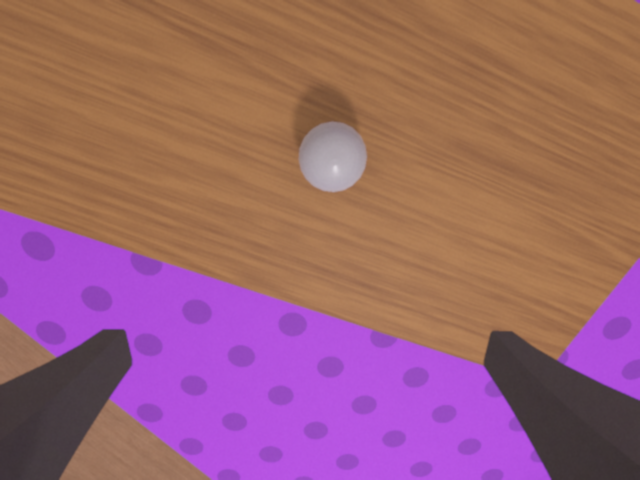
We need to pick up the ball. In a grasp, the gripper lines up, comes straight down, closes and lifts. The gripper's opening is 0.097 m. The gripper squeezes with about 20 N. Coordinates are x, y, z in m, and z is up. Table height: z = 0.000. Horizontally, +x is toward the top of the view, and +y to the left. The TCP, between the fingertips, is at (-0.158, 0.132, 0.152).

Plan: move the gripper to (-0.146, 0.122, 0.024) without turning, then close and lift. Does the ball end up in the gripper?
No
